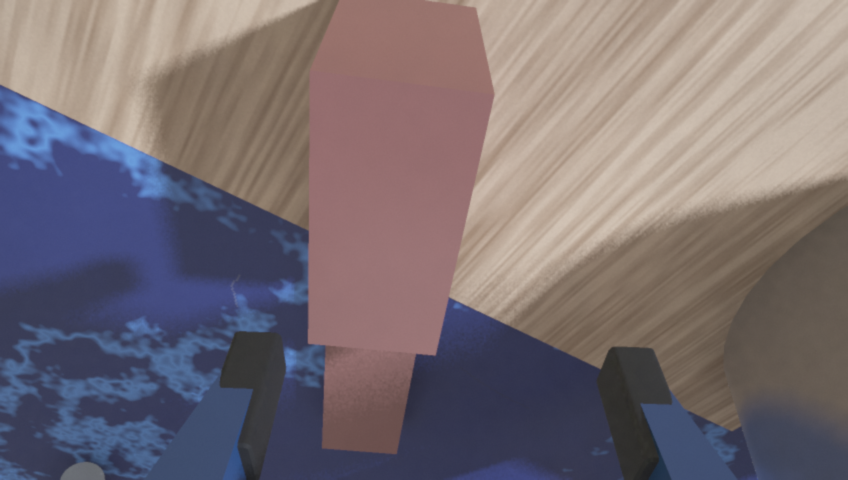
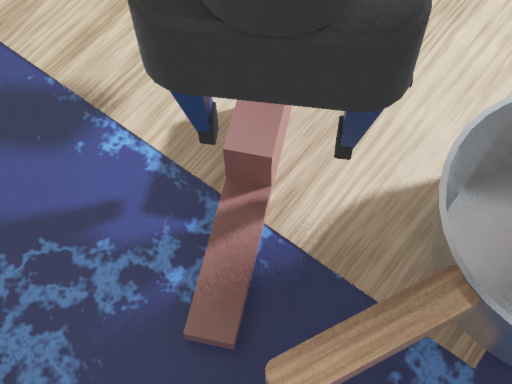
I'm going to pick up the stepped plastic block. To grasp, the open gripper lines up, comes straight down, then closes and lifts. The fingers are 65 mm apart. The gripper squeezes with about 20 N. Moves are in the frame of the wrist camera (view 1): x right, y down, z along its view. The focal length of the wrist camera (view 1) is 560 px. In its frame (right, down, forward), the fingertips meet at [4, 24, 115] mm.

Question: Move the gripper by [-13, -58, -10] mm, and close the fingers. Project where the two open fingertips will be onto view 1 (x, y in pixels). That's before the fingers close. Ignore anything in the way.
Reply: [200, 48] and [548, 67]

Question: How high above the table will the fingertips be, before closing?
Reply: 20 mm

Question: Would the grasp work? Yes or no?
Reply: Yes

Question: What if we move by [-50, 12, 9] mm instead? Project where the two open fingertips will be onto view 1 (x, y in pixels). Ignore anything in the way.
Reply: [65, 397] and [363, 408]
